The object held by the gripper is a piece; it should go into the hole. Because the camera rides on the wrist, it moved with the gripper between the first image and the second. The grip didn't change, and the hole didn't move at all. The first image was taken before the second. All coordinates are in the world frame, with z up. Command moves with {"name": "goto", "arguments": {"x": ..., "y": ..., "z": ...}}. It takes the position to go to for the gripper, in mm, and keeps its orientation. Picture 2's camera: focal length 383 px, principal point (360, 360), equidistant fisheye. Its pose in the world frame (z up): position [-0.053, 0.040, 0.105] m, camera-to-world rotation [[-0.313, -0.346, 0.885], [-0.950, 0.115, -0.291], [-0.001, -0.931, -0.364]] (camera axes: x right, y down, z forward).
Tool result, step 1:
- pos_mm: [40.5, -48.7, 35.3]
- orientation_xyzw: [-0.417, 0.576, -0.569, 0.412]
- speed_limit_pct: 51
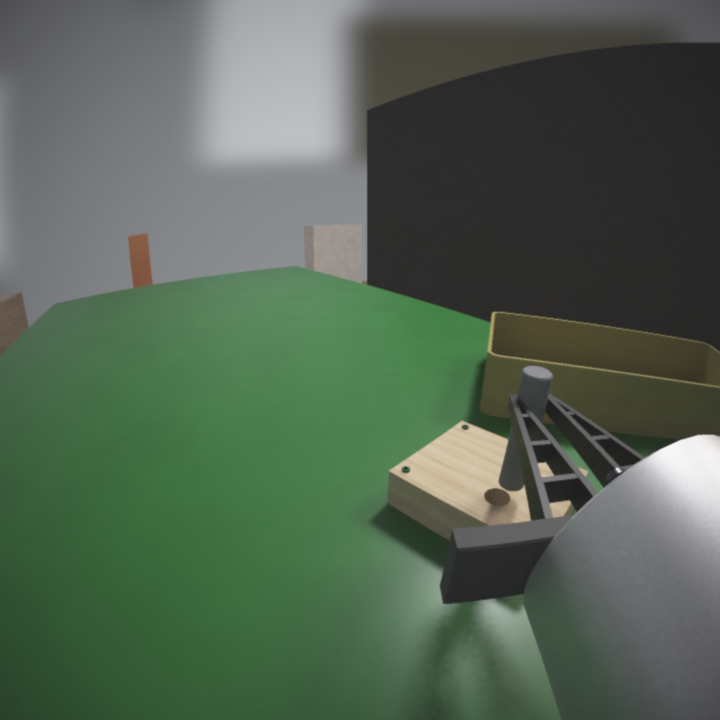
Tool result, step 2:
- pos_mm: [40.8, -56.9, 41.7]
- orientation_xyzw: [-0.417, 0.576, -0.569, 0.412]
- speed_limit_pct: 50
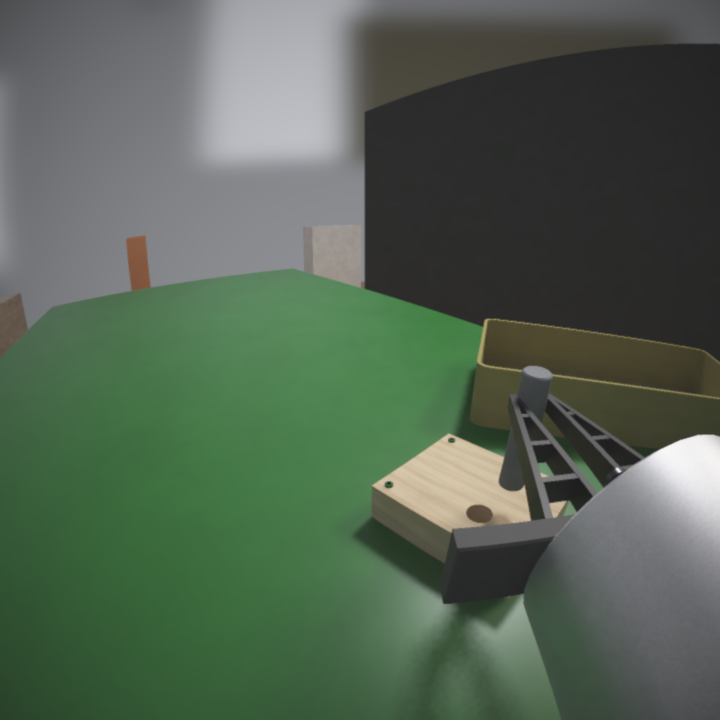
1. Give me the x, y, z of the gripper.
[40.8, -56.9, 41.7]

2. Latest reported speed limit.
50%

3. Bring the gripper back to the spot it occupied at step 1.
{"name": "goto", "arguments": {"x": 40.5, "y": -48.7, "z": 35.3}}
